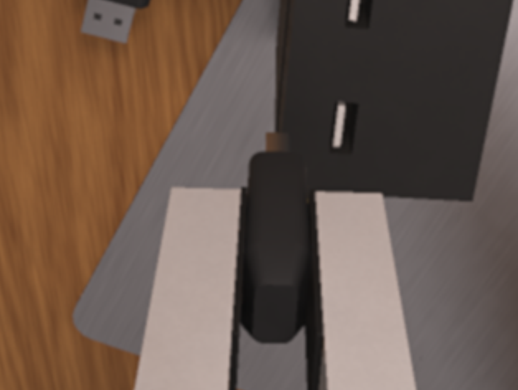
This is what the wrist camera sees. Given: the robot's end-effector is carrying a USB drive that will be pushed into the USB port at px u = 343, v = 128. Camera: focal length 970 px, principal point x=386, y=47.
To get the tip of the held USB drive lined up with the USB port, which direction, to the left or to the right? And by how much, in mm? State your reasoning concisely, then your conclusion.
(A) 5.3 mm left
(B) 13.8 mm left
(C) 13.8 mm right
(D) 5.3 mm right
Leading end at x=275, y=158, USB port at x=343, y=128
Gap along the axis ≈ 7.4 mm
Pushed straight in, it lands at x=276, y=138
Its miss has a component of 68.0 px to the left
Scale that way ≈ 4.93 px/mm
Offset = 68.0 / 4.93 = 13.8 mm
So: C
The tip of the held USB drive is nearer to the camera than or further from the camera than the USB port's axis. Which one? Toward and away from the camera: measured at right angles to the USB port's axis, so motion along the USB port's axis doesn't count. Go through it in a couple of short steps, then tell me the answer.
Leading end at x=275, y=158, USB port at x=343, y=128
Gap along the axis ≈ 7.4 mm
Pushed straight in, it lands at x=276, y=138
Its miss has a component of 6.5 px further from the camera
Scale that way ≈ 4.22 px/mm
Offset = 6.5 / 4.22 = 1.5 mm
So: Further
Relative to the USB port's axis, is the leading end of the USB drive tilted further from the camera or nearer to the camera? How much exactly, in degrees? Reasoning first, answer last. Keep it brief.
Leading end at x=275, y=158
30 mm back along its center line: x=275, y=251
If it were straight, that would be at x=274, y=255
The difference has a component of 3.7 px nearer to the camera
At about 4.77 px/mm, that's 3.7 / 4.77 = 0.8 mm
Its rear end leans asin(0.8 / 30) = 2° that way, so its leading end points further from the camera
So: 2 degrees further
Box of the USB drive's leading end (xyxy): [263, 131, 289, 185]
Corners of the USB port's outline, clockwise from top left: x=335, y=101, x=358, y=103, x=351, y=154, x=328, y=153
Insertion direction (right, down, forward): [-0.09, -0.44, 0.89]
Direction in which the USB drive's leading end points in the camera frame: [-0.10, -0.42, 0.90]
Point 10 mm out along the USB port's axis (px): x=346, y=155
